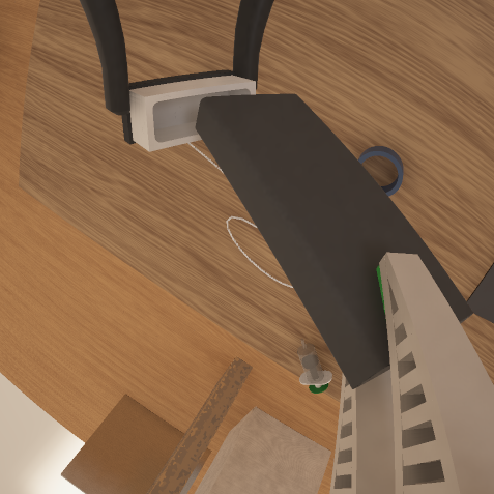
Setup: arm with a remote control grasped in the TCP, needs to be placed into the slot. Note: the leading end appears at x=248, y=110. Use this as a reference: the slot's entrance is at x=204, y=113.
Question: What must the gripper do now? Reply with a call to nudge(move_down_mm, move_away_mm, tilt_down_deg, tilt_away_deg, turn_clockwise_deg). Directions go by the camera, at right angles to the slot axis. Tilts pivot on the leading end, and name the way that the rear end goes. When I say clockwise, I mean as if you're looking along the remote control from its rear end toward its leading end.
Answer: nudge(7.1, -10.9, -21, -3, -2)
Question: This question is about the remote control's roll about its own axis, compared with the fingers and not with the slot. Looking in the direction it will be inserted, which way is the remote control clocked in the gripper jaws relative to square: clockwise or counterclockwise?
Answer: Clockwise
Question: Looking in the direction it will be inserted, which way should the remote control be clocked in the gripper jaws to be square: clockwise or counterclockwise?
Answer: Counterclockwise
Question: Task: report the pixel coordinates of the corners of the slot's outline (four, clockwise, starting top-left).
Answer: x=152, y=102, x=250, y=88, x=249, y=124, x=155, y=143
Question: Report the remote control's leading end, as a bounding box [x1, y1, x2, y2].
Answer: [194, 93, 299, 131]
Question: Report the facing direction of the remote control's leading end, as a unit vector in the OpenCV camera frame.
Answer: [-0.42, -0.79, 0.43]
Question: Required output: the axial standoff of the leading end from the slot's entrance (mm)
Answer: 10.1 mm
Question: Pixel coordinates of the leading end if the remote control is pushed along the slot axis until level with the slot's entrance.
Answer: x=233, y=105
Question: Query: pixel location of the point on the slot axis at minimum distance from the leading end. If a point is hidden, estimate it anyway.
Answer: x=219, y=119
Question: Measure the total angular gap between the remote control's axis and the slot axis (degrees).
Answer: 21°
